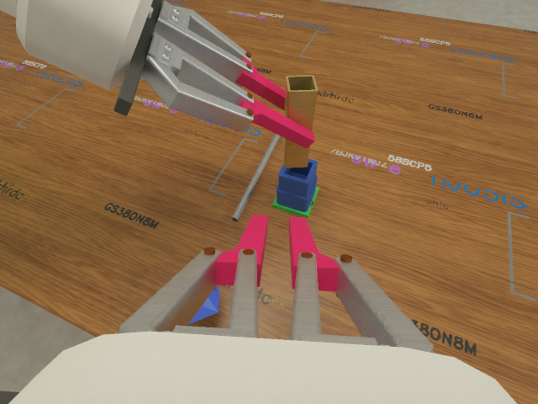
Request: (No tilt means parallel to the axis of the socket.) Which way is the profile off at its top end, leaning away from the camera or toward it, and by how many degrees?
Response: Away from the camera, 2°
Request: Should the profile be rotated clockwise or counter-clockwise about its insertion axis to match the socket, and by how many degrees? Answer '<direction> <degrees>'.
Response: clockwise 25
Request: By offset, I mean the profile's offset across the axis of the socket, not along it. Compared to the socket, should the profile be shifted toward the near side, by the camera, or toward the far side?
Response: Toward the far side, 4.9 mm.
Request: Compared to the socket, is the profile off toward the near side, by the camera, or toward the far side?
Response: Toward the near side, 4.9 mm.
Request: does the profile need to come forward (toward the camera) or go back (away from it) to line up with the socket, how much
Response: back, 4.9 mm
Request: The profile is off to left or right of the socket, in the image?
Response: Left
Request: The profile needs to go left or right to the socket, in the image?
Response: Right
